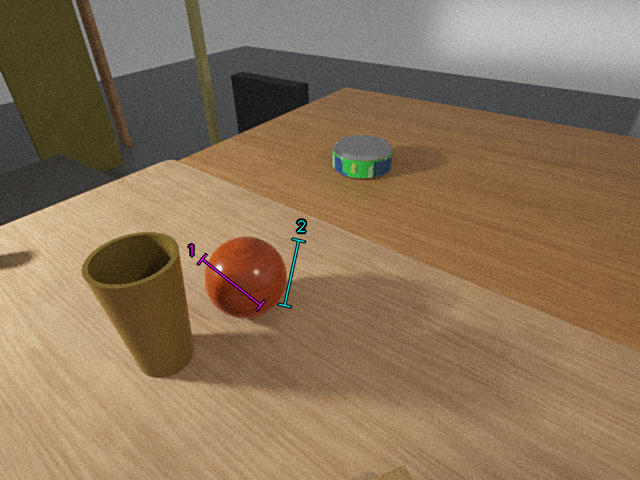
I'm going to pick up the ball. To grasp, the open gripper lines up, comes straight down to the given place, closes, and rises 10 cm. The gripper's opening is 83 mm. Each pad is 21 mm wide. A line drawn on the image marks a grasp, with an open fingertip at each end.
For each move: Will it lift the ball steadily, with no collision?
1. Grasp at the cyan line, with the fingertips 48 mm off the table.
No.
